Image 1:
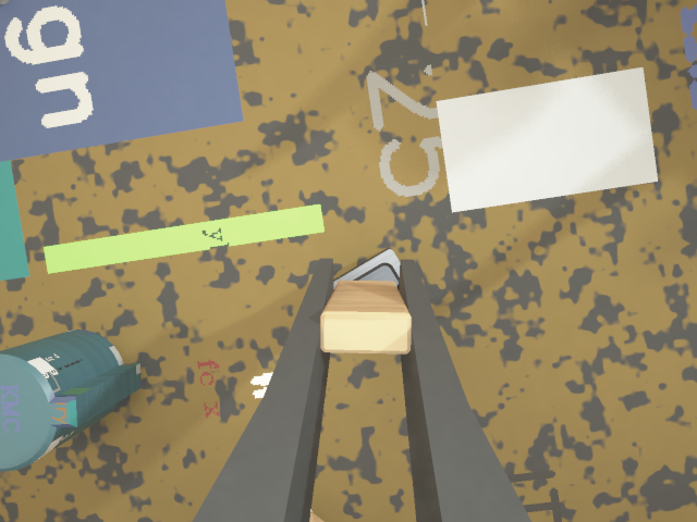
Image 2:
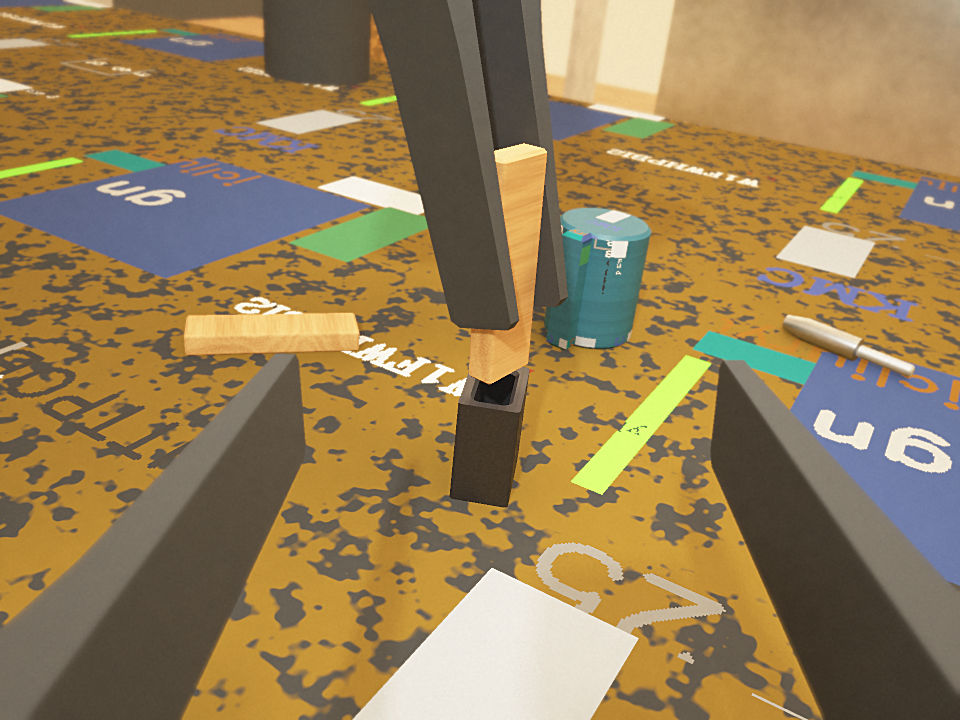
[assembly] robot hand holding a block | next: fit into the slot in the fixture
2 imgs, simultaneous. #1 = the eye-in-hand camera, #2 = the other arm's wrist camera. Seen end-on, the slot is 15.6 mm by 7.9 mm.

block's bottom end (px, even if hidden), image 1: (366, 293)
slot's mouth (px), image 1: (368, 292)
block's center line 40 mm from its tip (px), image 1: (365, 322)
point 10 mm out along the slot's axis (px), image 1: (367, 296)
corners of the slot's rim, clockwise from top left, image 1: (334, 294), (387, 263), (403, 290), (350, 321)
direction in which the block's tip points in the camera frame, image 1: [0.03, -0.07, 1.00]
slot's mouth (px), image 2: (495, 384)
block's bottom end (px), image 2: (498, 370)
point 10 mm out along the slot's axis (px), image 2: (500, 345)
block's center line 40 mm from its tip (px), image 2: (511, 197)
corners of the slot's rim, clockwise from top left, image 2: (483, 366), (516, 371), (508, 404), (473, 398)
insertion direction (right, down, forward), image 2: [-0.09, 0.88, 0.46]
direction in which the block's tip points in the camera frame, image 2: [-0.05, 0.88, 0.47]
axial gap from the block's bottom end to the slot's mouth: 3.6 mm
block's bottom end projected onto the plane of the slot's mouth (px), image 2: (497, 384)
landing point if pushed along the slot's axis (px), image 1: (366, 292)
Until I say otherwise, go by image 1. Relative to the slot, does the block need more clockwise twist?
No.
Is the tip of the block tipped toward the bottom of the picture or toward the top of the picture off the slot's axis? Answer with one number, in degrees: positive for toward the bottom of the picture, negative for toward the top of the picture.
-1
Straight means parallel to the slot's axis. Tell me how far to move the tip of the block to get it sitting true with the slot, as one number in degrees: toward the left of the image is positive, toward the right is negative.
-2°
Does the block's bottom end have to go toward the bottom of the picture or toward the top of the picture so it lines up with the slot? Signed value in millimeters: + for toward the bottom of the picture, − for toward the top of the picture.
0.1
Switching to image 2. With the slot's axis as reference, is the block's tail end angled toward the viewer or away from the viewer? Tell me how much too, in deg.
toward, 1°
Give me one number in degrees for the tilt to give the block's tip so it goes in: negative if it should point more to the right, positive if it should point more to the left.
+2°
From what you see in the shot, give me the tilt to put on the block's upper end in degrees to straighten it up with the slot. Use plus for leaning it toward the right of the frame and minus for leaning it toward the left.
2°
